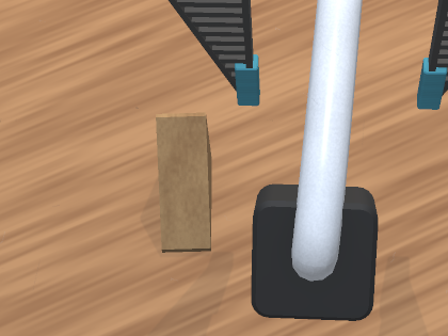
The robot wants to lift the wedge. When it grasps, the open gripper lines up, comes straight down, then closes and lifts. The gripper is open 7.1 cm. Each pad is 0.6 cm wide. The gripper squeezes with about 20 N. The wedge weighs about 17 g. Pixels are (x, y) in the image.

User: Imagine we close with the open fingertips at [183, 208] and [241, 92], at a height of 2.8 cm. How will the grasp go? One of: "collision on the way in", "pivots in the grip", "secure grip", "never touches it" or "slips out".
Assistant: slips out
